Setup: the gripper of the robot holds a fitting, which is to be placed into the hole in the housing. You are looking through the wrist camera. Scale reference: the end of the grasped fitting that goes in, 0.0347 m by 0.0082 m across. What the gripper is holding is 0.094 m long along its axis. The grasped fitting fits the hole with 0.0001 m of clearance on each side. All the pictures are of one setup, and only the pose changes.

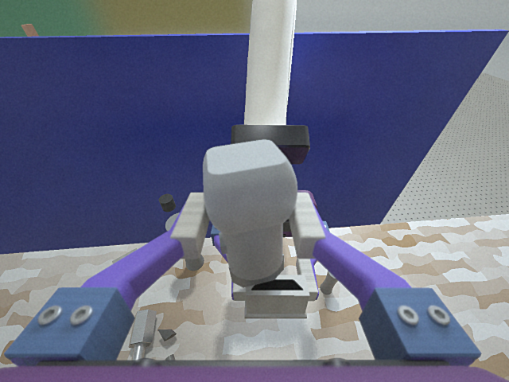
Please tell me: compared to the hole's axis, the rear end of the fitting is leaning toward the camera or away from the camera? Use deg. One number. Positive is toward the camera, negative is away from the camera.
1
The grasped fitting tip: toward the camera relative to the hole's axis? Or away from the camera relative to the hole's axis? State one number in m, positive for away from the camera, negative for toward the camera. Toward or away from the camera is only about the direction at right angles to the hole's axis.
0.0012
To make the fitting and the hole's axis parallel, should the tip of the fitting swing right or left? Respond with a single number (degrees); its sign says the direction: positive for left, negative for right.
5
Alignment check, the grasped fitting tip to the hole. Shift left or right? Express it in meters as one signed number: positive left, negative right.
-0.0130
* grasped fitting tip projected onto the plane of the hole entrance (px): (258, 281)

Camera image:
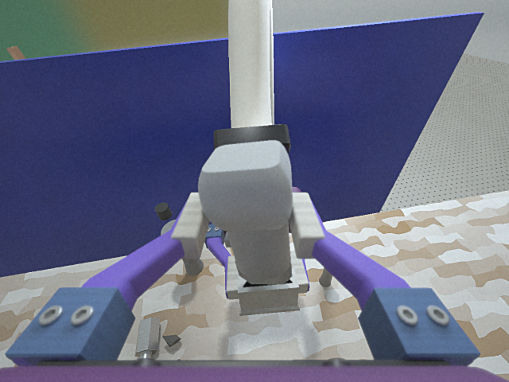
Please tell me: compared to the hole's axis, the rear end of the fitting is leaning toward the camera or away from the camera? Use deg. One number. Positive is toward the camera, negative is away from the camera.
0
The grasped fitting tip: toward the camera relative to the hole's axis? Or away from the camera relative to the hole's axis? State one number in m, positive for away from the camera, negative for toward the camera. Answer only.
-0.0030
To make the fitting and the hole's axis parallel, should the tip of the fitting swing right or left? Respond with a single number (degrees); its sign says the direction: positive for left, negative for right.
4
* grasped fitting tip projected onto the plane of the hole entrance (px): (267, 283)

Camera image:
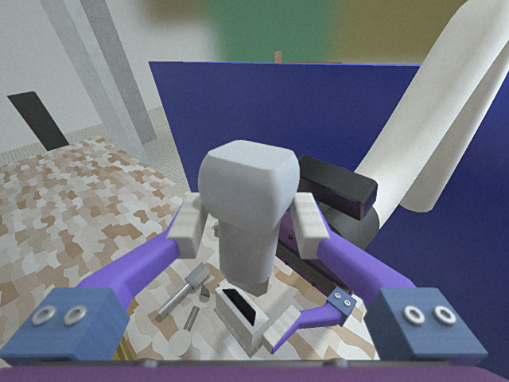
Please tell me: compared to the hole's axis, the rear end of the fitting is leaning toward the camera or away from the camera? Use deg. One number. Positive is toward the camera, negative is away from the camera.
-1
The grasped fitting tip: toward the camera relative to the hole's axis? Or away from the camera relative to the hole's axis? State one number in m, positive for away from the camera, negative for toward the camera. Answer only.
0.0003
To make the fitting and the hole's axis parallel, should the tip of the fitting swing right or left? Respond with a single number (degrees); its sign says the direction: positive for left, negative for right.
0
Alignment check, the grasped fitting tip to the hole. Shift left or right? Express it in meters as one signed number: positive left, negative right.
0.0021
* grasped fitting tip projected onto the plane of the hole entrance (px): (243, 302)

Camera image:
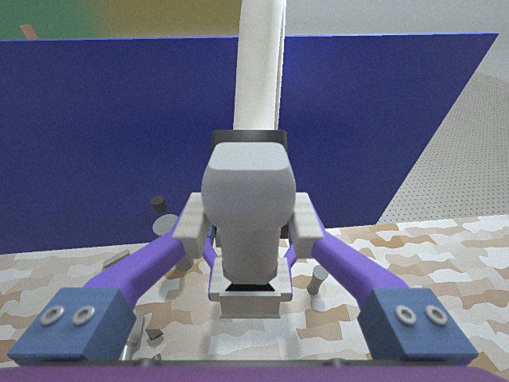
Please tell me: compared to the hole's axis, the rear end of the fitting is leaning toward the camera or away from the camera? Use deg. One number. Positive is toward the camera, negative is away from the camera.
0
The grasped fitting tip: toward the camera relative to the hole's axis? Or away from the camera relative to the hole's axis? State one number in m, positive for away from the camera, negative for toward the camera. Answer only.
0.0000
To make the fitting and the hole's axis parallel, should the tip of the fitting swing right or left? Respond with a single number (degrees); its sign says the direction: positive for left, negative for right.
0
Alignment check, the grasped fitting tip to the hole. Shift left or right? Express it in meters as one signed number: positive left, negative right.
0.0000
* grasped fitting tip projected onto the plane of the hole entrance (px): (250, 285)

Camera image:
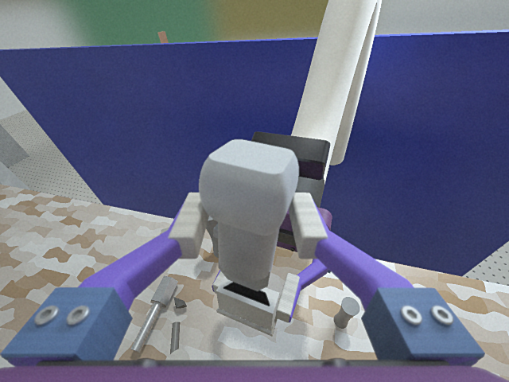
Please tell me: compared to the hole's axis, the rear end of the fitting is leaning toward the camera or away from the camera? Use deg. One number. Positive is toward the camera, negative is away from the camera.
-1
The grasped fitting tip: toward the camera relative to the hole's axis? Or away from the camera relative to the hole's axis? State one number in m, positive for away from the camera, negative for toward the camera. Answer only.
0.0024
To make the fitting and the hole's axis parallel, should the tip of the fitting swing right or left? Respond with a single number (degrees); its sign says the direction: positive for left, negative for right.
-4
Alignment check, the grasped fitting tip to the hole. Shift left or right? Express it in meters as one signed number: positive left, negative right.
-0.0026
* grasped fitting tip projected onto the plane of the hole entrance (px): (243, 288)

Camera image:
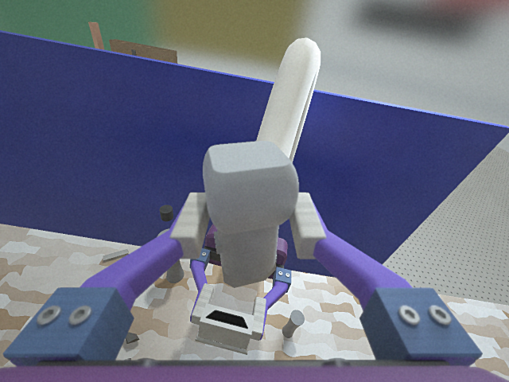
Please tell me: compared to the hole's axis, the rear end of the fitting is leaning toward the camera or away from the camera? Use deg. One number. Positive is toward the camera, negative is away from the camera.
6
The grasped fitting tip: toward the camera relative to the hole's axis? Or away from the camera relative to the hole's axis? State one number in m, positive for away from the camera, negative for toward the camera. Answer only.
-0.0010
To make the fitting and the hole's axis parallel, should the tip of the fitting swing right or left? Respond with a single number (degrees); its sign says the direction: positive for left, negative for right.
10
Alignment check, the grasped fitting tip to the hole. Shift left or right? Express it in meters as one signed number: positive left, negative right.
0.0087
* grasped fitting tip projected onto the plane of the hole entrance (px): (238, 322)

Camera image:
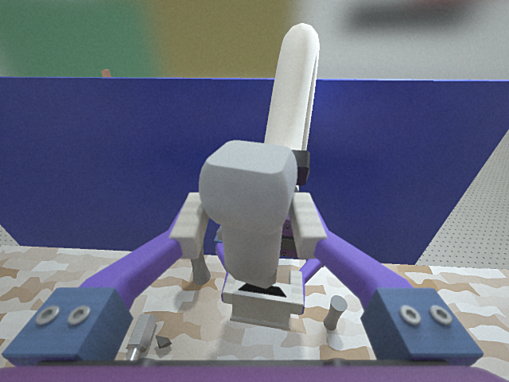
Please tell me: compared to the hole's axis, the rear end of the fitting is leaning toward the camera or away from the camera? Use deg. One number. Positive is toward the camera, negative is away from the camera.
9
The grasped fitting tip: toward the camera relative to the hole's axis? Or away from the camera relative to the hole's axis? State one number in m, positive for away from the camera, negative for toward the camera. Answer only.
-0.0031
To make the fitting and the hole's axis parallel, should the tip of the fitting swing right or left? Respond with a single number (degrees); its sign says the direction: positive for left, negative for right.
1
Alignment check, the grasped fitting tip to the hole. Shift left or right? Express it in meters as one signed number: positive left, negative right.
-0.0082
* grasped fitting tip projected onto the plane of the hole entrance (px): (251, 291)

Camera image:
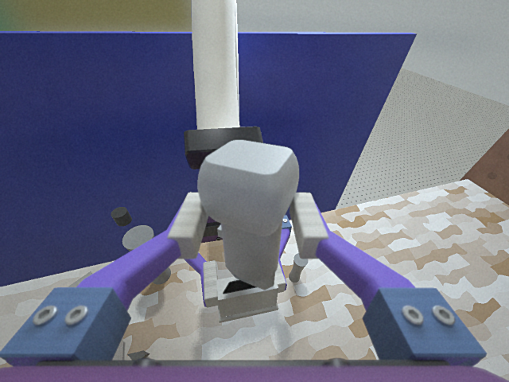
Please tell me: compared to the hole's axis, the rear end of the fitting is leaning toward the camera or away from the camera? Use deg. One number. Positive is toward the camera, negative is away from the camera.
0
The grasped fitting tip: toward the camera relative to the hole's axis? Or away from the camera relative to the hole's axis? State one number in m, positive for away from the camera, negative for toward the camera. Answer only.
-0.0008
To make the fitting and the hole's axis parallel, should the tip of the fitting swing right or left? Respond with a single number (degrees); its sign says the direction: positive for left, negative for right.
0
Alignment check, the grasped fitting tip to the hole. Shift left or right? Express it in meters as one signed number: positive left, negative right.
0.0029
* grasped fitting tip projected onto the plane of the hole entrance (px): (251, 284)
